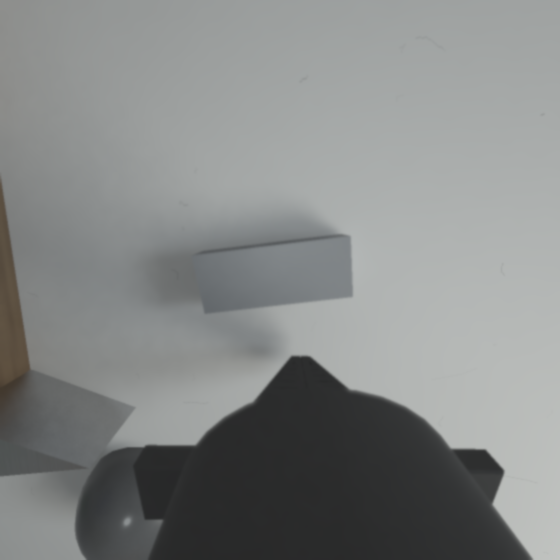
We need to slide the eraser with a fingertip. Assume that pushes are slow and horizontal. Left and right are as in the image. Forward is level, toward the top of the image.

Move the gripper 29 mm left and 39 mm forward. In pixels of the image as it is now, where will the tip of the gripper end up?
(232, 286)

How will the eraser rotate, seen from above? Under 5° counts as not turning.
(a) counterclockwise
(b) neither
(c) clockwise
c

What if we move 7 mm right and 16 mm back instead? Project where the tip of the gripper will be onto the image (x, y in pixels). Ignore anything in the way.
(313, 397)
